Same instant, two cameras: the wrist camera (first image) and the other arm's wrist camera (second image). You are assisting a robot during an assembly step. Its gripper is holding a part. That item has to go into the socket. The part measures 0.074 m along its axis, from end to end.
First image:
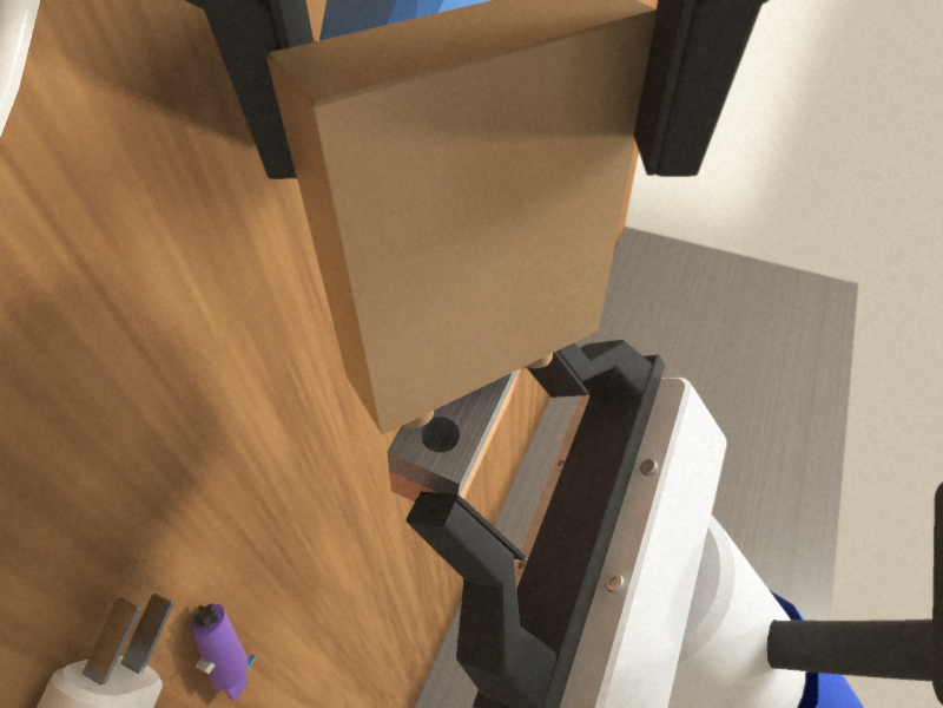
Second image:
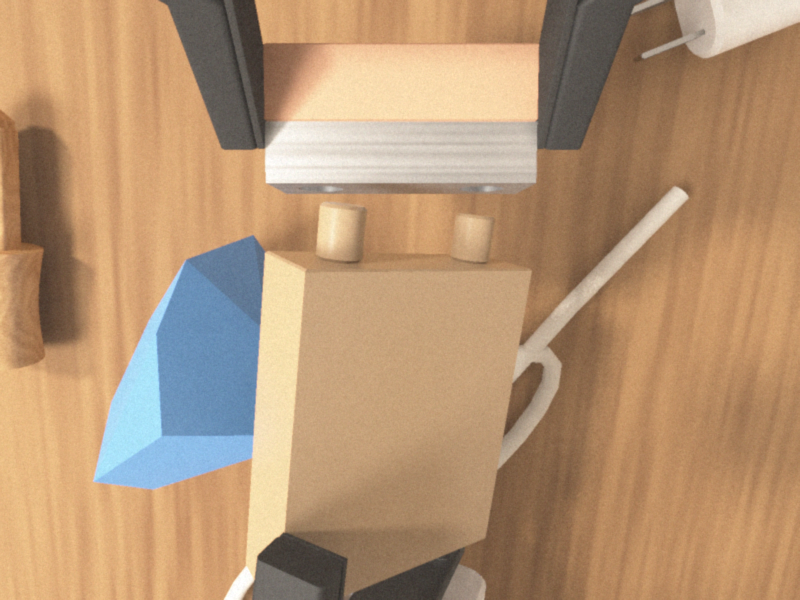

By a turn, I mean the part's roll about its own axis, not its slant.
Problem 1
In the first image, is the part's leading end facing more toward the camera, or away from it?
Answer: Away
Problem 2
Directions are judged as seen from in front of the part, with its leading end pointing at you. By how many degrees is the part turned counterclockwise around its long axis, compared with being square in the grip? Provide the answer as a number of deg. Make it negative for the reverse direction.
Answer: -32
